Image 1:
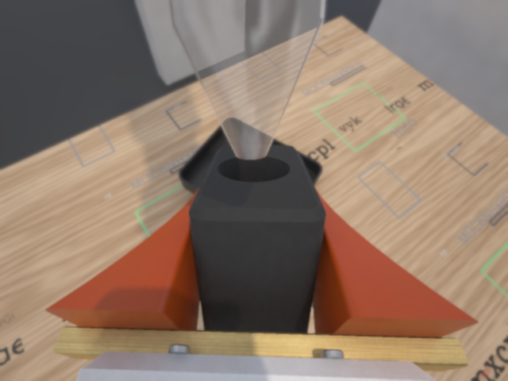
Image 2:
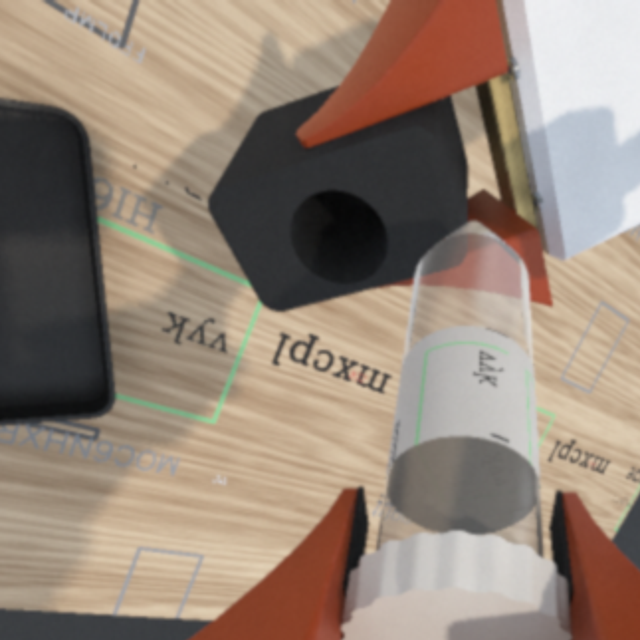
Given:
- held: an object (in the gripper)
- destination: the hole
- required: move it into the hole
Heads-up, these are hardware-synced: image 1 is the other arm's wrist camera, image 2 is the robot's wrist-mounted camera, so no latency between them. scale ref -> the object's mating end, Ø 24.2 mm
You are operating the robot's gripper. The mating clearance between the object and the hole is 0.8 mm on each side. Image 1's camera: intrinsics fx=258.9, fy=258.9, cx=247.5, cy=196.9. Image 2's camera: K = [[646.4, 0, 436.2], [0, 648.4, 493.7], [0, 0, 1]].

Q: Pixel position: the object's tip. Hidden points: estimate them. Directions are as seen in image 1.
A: x=251, y=155

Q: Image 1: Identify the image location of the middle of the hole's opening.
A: x=253, y=167

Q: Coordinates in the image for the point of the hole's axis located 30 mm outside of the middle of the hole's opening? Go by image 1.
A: x=254, y=73

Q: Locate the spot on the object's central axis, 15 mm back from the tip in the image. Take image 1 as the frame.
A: x=248, y=72

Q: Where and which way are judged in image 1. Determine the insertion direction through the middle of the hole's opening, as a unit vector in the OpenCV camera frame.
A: [0.01, 0.89, 0.46]

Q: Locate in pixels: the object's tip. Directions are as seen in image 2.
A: x=473, y=234

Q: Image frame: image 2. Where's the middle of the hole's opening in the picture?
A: x=339, y=239

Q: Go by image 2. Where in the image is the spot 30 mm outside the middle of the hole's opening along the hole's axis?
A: x=321, y=303

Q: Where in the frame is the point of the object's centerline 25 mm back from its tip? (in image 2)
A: x=470, y=297

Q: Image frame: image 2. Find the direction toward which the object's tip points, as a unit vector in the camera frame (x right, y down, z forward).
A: [0.06, -0.77, 0.63]

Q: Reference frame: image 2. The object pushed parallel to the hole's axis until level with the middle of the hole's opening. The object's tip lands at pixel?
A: x=473, y=201

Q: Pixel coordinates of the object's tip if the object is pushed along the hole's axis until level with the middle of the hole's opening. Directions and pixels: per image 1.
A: x=251, y=223

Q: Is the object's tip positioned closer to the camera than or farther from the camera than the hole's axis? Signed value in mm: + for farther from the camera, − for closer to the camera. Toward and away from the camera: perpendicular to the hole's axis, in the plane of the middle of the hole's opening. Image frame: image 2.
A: -16.5

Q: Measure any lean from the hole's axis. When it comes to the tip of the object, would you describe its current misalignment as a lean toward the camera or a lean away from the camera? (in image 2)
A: Toward

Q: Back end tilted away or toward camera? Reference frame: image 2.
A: away

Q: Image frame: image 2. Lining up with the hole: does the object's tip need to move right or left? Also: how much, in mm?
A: 32.2 mm left

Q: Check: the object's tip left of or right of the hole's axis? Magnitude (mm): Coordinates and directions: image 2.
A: 32.2 mm right
